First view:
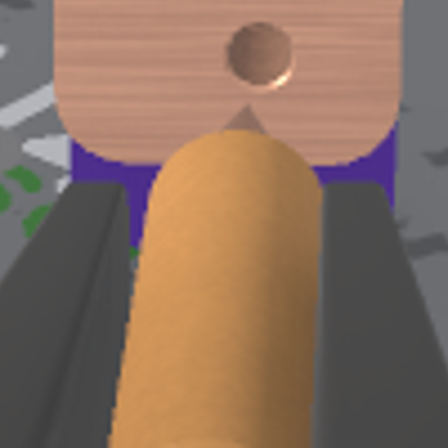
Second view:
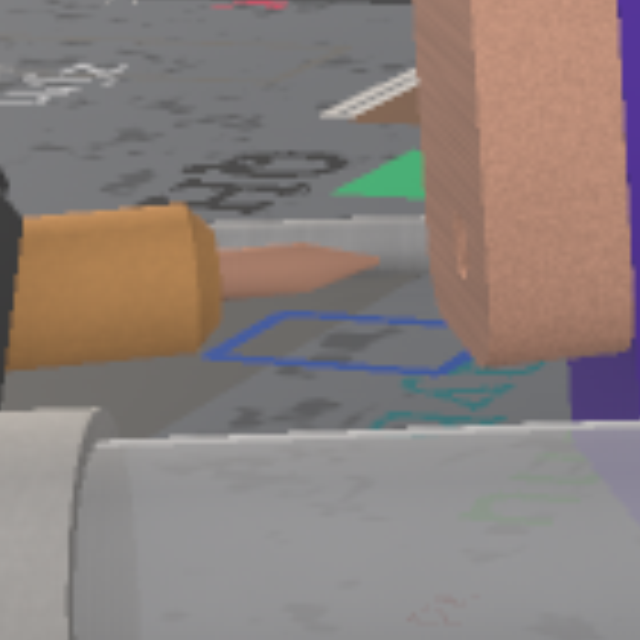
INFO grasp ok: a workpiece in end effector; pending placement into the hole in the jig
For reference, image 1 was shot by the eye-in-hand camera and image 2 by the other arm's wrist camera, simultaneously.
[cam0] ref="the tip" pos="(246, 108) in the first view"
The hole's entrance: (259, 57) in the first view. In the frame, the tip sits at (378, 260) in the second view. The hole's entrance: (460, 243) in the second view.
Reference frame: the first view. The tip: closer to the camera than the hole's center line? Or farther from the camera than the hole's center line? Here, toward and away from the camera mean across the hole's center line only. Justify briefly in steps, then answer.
The first view: tip at (246, 108), hole at (259, 57)
The second view: tip at (378, 260), hole at (460, 243)
Let g be the gap along the axis, d the offset away from the first view's camera, and s the offset to the right in the first view
s ≈ -0.6 mm
In the first view it looks 3.5 mm out along the axis: 0.44 g + 0.9 d = 3.5
In the second view it looks 6.3 mm out along the axis: 0.98 g + 0.06 d - 0.17 s = 6.3
Solving: g = 6.3 mm, d = 0.8 mm
Final answer: farther

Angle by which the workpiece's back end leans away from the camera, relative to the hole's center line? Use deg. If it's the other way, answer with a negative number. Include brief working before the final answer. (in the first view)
Tip at (246, 108)
30 mm back along its center line: (224, 346)
If it were straight, that would be at (226, 355)
The difference has a component of 8.3 px closer to the camera
At about 15.85 px/mm, that's 8.3 / 15.85 = 0.5 mm
Its back end leans asin(0.5 / 30) = 1° that way, so its tip points farther from the camera
Final answer: -1
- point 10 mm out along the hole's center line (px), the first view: (254, 124)
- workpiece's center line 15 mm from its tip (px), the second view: (182, 279)
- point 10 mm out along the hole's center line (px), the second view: (331, 258)
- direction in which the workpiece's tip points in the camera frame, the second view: [0.98, -0.06, 0.21]
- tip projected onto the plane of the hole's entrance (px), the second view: (459, 251)
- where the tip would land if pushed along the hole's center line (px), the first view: (250, 67)
